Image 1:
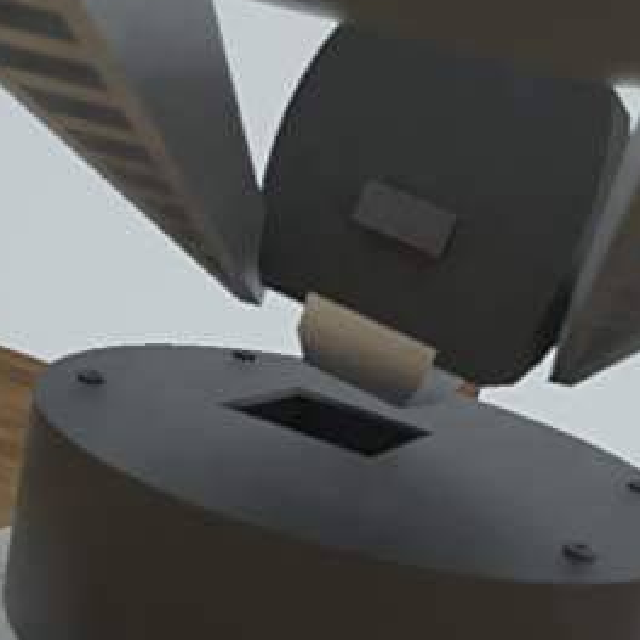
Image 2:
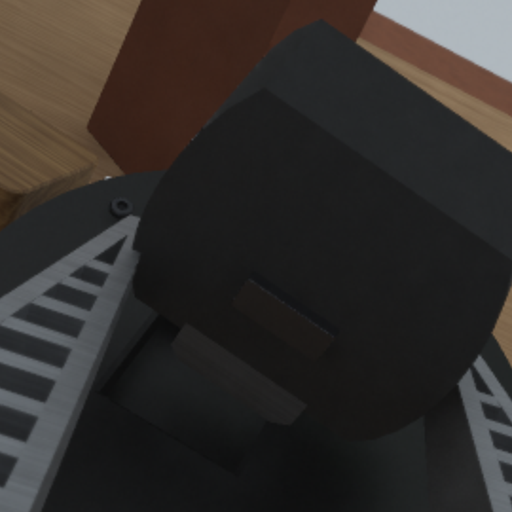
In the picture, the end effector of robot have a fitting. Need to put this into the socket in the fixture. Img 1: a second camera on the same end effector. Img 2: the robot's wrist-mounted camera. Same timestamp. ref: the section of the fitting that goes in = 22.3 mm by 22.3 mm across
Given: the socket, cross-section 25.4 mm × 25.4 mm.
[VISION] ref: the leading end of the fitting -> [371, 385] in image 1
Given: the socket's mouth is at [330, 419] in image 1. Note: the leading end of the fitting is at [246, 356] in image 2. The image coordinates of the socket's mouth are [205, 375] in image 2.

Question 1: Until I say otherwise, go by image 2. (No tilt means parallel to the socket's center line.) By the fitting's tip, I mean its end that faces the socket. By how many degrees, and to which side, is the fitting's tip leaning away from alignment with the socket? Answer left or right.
8 degrees, left

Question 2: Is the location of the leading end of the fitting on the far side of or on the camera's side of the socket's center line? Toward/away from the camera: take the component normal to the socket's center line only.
far side

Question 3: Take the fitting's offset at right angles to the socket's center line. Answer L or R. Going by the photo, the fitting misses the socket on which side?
R

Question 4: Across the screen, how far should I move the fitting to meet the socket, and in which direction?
4.9 mm to the left

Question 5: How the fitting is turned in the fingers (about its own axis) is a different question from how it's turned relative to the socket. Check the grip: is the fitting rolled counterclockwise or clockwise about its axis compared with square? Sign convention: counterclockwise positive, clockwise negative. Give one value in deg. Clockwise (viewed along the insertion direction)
-13

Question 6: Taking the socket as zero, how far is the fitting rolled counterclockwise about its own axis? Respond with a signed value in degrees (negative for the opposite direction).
2

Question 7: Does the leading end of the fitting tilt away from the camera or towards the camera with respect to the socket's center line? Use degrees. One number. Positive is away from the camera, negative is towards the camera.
-5

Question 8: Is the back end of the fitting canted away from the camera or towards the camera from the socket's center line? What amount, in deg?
away, 5 deg
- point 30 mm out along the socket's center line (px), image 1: [371, 237]
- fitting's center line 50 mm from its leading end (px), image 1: [492, 87]
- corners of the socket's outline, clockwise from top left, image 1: [224, 405], [299, 388], [427, 431], [367, 455]
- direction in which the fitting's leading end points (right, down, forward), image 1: [-0.38, 0.90, 0.20]
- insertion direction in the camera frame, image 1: [-0.24, 0.94, 0.25]
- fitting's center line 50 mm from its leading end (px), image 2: [396, 158]
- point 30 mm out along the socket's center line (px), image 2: [253, 266]
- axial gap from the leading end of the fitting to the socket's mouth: 7.0 mm
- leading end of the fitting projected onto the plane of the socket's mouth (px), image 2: [235, 379]
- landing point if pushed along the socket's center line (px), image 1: [361, 425]
